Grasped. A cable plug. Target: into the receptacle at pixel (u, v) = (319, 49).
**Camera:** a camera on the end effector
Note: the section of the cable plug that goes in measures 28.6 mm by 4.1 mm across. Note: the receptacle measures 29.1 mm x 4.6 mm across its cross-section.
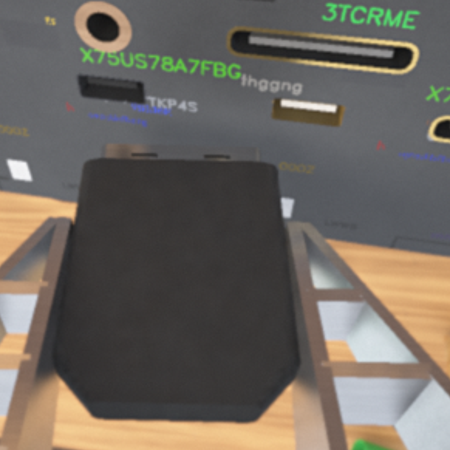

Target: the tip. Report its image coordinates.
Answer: [180, 152]
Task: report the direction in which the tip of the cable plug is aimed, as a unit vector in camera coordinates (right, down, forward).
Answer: [0.02, -0.78, 0.63]
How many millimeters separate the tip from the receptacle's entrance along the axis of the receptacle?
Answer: 10.0 mm
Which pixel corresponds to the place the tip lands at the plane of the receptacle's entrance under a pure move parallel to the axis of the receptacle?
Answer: [191, 115]
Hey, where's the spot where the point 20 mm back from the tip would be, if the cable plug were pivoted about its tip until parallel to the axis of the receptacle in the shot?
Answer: [156, 241]
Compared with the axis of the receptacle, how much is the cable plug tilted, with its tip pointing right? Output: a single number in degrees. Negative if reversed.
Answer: -10
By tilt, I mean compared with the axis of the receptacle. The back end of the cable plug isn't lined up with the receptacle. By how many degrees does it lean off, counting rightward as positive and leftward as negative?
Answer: +10°
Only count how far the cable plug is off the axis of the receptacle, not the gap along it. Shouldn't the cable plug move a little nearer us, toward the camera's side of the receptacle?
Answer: Yes
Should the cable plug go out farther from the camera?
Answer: No
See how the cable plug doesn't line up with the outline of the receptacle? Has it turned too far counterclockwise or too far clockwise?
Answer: clockwise
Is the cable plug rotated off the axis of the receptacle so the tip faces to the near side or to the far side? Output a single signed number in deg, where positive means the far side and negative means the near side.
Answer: 1
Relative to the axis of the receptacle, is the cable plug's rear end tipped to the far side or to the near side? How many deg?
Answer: 1° to the near side
